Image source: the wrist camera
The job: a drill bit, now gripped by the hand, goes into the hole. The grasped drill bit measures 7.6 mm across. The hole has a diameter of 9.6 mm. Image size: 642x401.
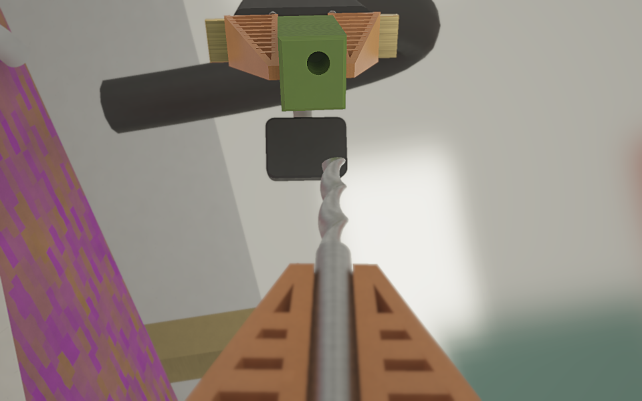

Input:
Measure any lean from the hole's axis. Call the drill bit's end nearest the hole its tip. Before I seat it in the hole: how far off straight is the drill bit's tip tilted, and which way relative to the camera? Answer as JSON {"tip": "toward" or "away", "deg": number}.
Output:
{"tip": "away", "deg": 4}
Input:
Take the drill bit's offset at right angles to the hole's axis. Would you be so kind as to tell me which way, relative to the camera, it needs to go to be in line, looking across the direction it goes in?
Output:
Toward the camera
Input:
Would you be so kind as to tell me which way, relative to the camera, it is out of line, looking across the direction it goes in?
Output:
Away from the camera
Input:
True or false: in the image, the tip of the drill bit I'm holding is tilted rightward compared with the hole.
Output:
True
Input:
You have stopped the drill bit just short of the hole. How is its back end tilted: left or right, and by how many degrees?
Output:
Left, 5°
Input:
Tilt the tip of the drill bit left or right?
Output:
Left
